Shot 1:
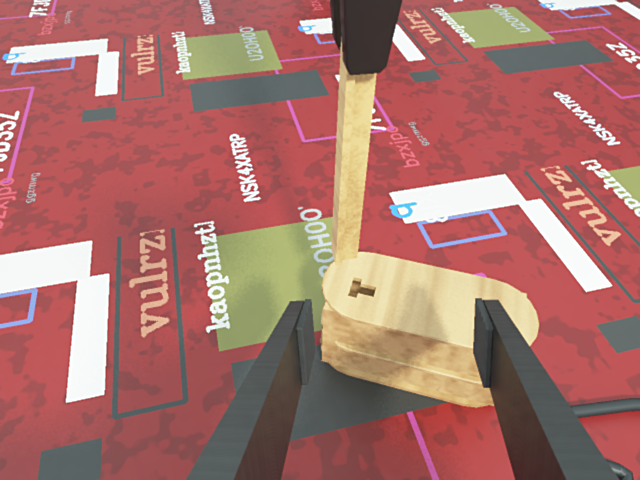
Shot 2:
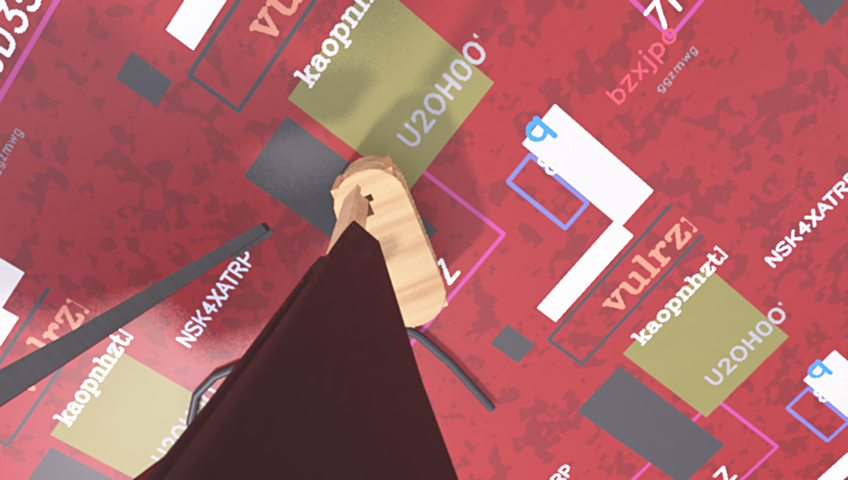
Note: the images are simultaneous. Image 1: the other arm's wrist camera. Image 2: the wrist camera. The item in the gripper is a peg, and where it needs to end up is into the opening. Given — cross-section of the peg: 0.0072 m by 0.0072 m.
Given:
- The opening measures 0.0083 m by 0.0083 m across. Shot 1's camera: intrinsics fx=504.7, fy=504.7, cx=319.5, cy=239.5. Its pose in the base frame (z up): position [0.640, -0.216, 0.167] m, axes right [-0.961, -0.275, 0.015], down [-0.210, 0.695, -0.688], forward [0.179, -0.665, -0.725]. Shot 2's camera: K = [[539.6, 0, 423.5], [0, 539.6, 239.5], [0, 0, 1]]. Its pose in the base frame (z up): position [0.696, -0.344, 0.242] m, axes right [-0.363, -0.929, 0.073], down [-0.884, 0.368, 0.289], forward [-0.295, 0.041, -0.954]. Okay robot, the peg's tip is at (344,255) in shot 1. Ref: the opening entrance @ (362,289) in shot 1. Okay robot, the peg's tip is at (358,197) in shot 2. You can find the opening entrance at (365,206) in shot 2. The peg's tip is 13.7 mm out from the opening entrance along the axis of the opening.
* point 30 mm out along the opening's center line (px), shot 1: (370,224)
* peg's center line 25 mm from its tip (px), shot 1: (349,195)
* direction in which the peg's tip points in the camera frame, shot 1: [-0.02, 0.69, 0.73]
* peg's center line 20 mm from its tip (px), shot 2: (355,210)
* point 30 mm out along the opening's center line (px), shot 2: (362,227)
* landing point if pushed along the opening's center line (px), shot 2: (359,190)
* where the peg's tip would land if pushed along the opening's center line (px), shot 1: (342,283)
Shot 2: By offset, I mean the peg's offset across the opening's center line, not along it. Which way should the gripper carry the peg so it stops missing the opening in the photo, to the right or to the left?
It should carry it to the right.
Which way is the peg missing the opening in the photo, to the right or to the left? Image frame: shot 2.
It's missing it to the left.
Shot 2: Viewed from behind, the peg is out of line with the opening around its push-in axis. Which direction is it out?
Counterclockwise
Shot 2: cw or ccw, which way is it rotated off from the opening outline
ccw
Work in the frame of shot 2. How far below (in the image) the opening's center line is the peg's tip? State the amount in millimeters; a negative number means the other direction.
-6.7
